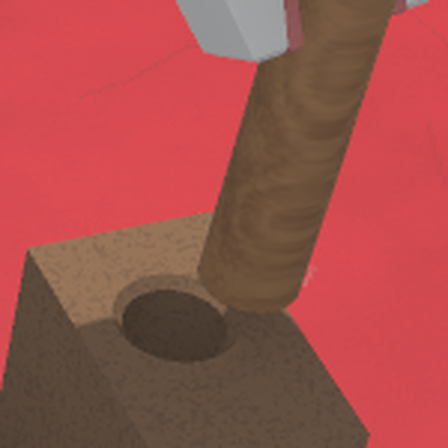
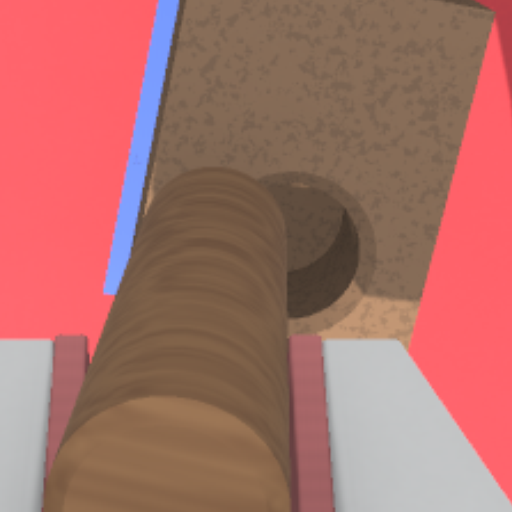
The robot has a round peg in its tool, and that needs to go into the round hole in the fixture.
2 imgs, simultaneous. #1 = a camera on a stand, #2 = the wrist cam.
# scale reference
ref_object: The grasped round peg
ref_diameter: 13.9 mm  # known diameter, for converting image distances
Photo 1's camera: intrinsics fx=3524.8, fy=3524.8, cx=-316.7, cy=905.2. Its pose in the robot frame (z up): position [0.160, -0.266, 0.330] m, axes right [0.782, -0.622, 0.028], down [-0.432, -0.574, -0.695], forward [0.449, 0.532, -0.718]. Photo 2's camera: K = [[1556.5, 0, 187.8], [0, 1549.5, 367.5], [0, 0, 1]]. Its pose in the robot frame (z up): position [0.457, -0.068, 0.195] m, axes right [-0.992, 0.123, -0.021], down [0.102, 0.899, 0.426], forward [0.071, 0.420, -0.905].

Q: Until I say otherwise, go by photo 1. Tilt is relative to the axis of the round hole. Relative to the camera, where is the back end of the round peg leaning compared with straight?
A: Away from the camera
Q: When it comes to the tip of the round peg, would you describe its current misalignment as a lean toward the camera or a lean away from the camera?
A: Toward
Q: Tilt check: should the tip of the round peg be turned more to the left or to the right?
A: right
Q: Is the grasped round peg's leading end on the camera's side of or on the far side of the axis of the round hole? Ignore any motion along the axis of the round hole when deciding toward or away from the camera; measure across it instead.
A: far side
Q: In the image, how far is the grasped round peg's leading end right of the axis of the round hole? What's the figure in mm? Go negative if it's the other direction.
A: 8.0
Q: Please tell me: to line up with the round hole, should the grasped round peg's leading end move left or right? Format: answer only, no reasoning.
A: left
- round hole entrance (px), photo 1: (176, 317)
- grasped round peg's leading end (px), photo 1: (246, 284)
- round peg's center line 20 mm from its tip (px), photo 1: (284, 165)
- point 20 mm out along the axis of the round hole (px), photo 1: (203, 202)
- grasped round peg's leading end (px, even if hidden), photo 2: (214, 234)
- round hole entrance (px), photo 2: (290, 256)
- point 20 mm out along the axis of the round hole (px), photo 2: (304, 313)
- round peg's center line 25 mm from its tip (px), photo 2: (202, 306)
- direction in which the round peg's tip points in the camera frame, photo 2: [0.06, -0.32, 0.95]
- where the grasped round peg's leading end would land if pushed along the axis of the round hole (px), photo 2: (213, 221)
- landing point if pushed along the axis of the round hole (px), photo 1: (238, 315)
